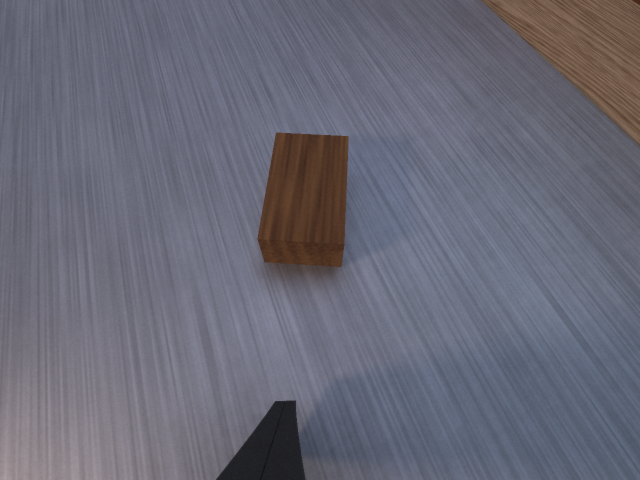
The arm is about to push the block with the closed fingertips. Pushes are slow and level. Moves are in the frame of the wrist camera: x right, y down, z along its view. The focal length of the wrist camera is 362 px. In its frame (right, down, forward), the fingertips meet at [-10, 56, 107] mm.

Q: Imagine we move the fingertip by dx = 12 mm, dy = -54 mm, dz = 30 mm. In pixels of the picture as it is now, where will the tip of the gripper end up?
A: [324, 244]

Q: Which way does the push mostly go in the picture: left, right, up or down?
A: up

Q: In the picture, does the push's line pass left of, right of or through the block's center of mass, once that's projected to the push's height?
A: Right of it

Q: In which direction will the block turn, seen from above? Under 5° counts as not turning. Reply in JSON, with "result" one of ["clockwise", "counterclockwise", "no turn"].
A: {"result": "counterclockwise"}
